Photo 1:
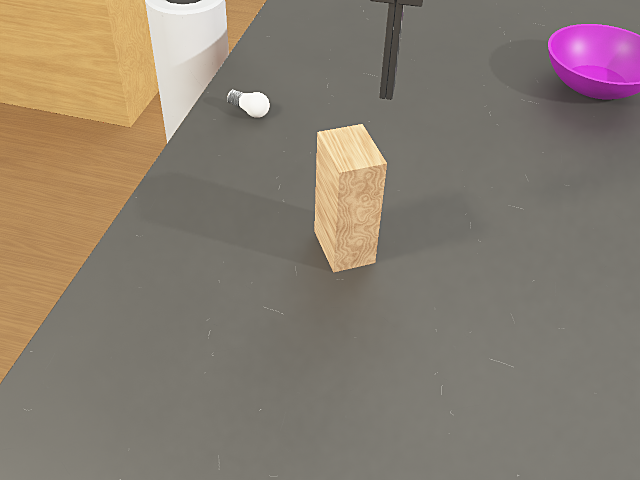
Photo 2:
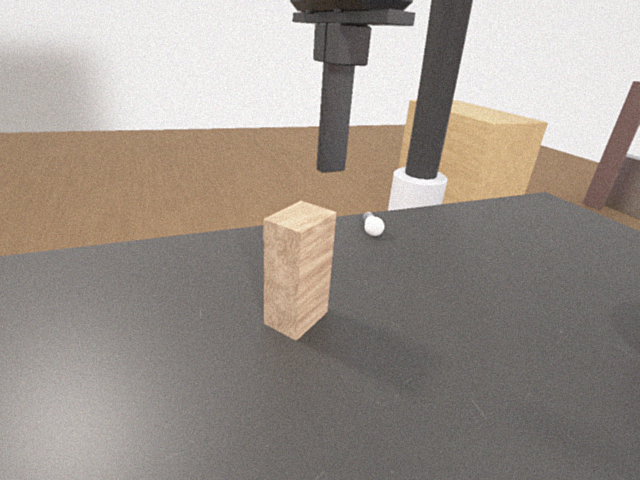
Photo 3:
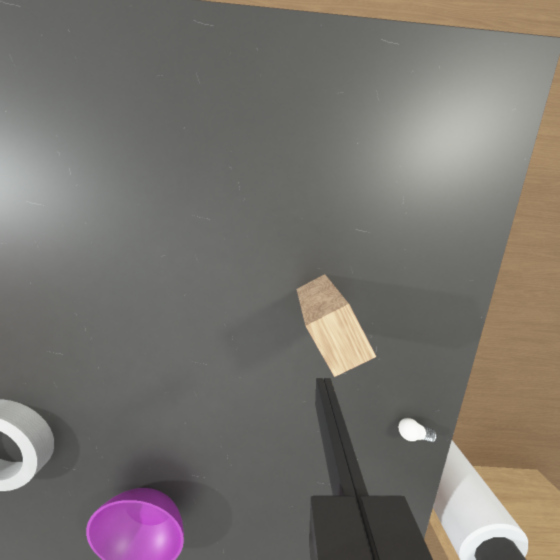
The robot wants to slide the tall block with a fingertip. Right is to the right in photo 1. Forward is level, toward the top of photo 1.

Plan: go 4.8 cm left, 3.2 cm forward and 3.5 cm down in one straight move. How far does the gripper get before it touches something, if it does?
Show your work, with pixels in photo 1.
Path of the gripper's tip: (387, 92) to (313, 107)
Height above the table: 13.8 cm to 10.3 cm
Nothing is in the way.
Answer: All the way
